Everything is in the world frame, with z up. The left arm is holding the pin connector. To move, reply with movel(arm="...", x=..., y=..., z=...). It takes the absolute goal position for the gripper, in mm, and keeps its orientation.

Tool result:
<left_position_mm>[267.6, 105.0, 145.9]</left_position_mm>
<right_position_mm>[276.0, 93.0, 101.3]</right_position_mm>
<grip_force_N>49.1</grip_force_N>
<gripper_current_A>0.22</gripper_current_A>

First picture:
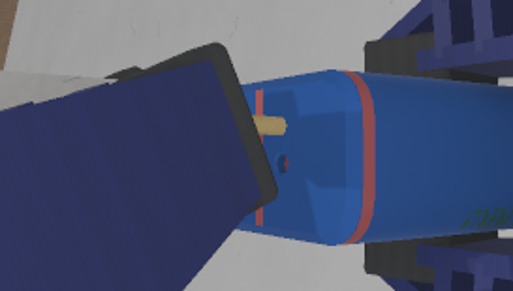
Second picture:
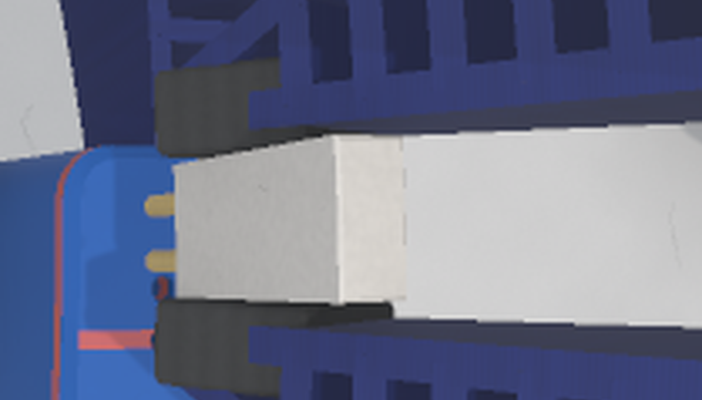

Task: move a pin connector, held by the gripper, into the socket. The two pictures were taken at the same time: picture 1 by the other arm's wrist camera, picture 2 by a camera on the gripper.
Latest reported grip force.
49.1 N
